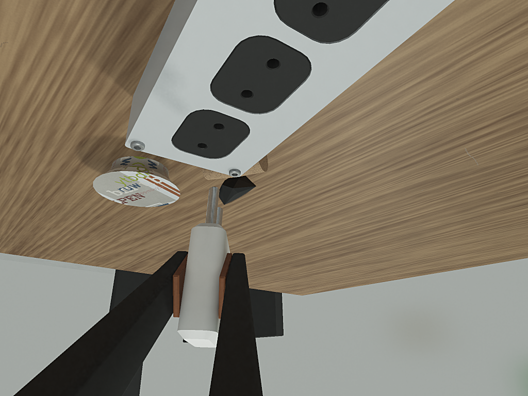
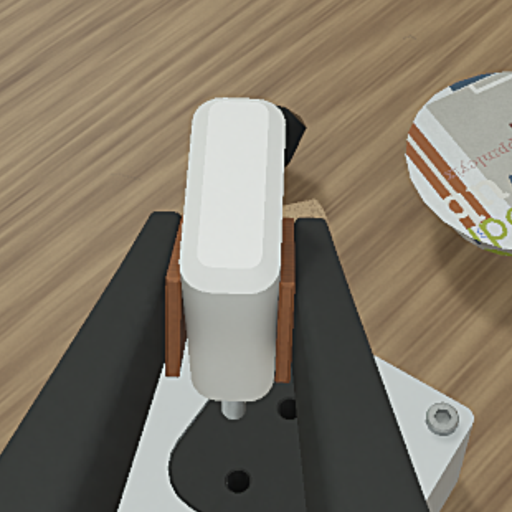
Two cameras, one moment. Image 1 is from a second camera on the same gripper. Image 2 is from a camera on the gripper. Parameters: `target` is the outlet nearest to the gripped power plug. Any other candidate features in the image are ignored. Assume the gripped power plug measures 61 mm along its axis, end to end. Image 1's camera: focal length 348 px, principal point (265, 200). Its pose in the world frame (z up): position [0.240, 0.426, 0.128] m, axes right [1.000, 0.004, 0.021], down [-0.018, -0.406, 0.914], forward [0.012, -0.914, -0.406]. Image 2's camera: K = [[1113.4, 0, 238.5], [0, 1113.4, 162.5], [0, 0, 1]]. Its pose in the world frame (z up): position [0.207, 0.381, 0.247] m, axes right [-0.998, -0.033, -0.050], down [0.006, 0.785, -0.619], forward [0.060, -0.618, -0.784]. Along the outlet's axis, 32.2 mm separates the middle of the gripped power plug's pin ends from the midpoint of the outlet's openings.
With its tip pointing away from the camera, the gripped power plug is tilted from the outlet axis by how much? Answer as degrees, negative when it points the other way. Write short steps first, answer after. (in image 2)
If it were straight, the gripped power plug would be seen about 28° from end-on
It's seen about 24° from end-on
Its rear end leans 28 - 24 = 4° toward the camera, so its tip points away from the camera
Final answer: 4

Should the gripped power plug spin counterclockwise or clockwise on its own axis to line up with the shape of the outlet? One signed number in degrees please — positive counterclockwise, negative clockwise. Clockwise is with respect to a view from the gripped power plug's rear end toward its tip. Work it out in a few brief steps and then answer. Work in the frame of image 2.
Across its tip, its midline runs from (225, 359) to (248, 360)
Matched to the outlet, that would run from (227, 354) to (246, 366)
So it's rolled about 32° counterclockwise
Final answer: -32

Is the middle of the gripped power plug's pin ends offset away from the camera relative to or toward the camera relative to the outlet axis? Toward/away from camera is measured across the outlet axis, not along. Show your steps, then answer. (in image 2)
Image 2: tip at (236, 360), outlet at (264, 443)
Image 1: tip at (216, 199), outlet at (210, 137)
Let g be the gap along the axis, d the offset away from image 2's camera, and s the offset to the right in image 2
s ≈ -3.9 mm
In image 2 it looks 15.3 mm out along the axis: 0.41 g + 0.91 d + 0.02 s = 15.3
In image 1 it looks 27.4 mm out along the axis: 0.83 g + 0.54 d + 0.15 s = 27.4
Solving: g = 32.1 mm, d = 2.4 mm
Final answer: Away

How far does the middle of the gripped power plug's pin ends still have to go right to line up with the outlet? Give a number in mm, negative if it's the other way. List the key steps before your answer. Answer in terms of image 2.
Tip at (236, 360), outlet at (264, 443)
Gap along the axis ≈ 32.2 mm
Pushed straight in, it lands at (244, 434)
Its miss has a component of 18.6 px left
Scale that way ≈ 4.83 px/mm
Offset = 18.6 / 4.83 = 3.9 mm
Final answer: 3.9
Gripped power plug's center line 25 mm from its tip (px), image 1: (211, 251)
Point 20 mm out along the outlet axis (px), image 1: (208, 173)
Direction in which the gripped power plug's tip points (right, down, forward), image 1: [0.03, -0.88, 0.47]
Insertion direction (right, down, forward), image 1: [-0.02, -0.91, 0.41]
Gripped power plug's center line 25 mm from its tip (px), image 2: (236, 298)
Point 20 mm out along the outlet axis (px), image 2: (261, 400)
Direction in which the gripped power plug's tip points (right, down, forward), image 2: [0.00, 0.56, 0.83]
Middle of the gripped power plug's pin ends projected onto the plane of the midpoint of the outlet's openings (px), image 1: (219, 139)

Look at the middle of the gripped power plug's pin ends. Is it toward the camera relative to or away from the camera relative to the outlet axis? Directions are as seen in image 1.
Away

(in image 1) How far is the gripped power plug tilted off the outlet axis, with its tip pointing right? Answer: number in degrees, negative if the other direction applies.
3
